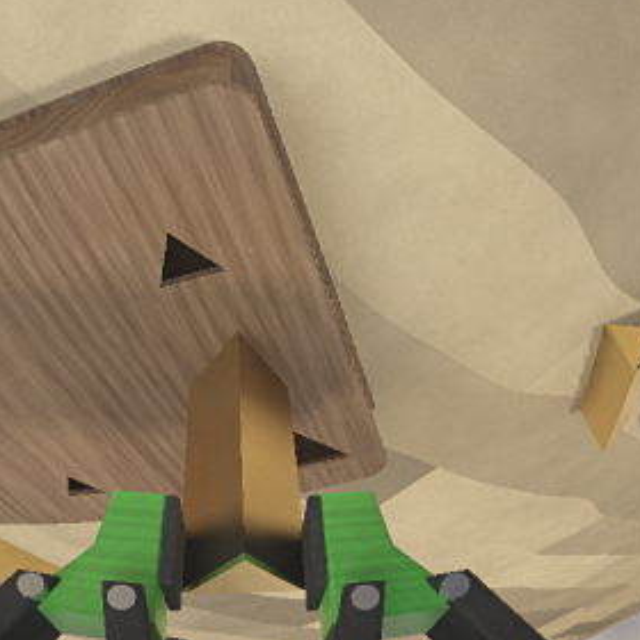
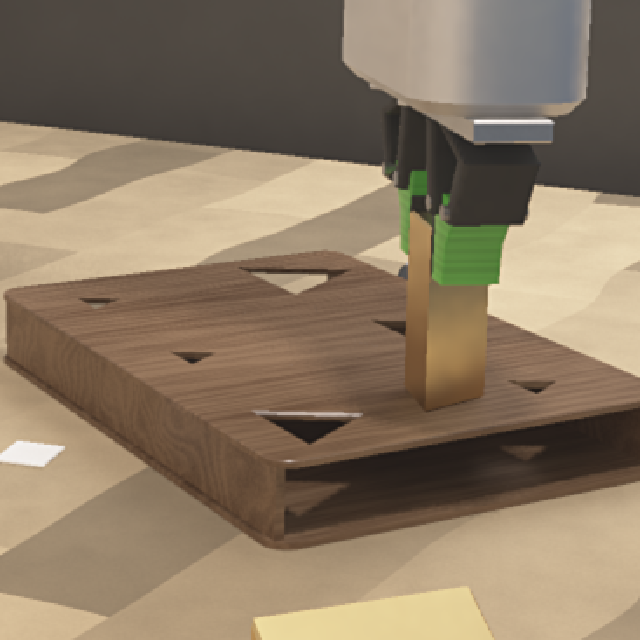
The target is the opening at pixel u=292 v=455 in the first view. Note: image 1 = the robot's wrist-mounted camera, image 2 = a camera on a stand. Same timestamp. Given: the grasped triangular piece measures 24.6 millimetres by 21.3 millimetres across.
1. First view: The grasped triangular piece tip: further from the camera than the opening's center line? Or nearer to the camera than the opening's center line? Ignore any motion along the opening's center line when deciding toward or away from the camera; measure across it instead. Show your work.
The first view: tip at (238, 368), opening at (292, 455)
The second view: tip at (437, 399), opening at (308, 422)
Let g be the gap along the axis, d the offset away from the first view's camera, and s the offset to the right in the first view
s ≈ -12.6 mm
In the first view it looks -22.6 mm out along the axis: 0.85 g + 0.52 d + 0.02 s = -22.6
In the second view it looks 37.9 mm across the axis (right is positive): -0.96 d + 0.27 s = 37.9
Solving: g = 0.0 mm, d = -43.0 mm
So: nearer
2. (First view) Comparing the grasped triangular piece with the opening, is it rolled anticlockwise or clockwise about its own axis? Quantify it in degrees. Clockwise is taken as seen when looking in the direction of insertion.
19° clockwise
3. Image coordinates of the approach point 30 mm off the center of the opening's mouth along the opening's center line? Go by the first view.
(301, 545)
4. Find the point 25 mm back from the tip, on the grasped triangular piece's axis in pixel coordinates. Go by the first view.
(240, 454)
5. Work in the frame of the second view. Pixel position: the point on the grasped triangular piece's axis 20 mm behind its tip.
(439, 335)
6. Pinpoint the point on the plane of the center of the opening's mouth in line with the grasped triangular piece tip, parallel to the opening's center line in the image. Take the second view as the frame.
(437, 400)
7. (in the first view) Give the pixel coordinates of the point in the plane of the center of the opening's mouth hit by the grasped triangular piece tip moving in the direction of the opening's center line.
(238, 367)
